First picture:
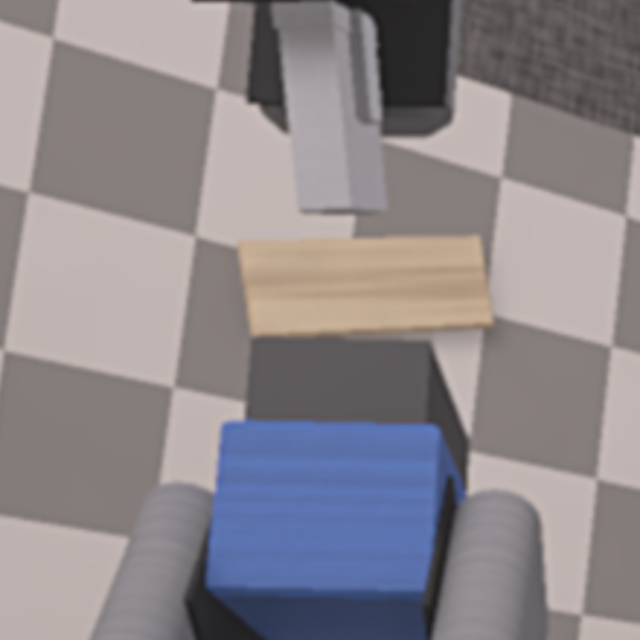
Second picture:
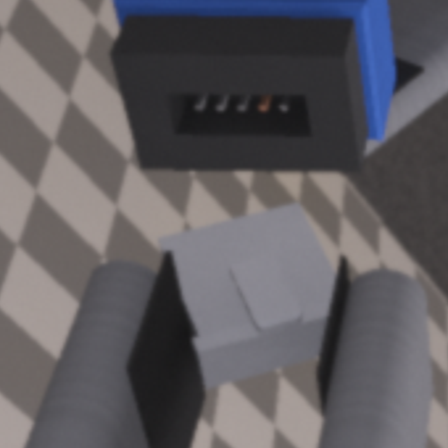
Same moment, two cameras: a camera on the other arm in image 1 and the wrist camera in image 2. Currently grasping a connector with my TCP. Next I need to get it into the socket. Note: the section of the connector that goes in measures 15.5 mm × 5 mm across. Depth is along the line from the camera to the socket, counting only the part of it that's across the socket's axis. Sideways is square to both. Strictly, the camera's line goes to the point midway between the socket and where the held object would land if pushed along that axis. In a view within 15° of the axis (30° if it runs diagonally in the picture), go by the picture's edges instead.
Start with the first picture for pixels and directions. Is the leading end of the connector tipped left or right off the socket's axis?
Right

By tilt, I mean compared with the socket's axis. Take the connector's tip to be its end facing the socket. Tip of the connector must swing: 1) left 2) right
1
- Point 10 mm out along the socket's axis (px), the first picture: (376,297)
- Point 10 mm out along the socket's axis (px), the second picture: (223,166)

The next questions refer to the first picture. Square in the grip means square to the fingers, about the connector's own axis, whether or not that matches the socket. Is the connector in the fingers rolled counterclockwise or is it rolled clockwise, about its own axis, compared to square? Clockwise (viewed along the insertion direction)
Clockwise
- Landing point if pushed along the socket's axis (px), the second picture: (259,139)

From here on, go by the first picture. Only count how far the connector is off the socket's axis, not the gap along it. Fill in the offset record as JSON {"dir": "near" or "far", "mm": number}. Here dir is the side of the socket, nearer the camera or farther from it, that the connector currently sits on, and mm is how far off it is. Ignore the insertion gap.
{"dir": "near", "mm": 1}

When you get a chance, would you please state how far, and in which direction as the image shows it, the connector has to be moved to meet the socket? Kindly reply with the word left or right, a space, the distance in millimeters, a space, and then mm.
right 4 mm
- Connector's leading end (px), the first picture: (345,213)
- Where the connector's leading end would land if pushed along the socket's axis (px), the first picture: (331,385)

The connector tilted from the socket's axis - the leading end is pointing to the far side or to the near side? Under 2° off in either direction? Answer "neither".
Far side

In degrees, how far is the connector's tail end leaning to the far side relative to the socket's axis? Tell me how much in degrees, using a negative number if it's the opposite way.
-25
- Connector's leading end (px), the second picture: (231,235)
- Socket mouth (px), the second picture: (239,115)
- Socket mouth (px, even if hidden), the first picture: (369,393)
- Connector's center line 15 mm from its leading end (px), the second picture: (273,326)

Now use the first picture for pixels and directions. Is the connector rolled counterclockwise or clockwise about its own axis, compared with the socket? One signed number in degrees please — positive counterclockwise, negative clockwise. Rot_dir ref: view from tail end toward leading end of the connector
-2
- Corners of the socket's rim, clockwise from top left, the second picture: (164,93), (305,95), (312,136), (174,134)
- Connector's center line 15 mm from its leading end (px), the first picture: (329,52)
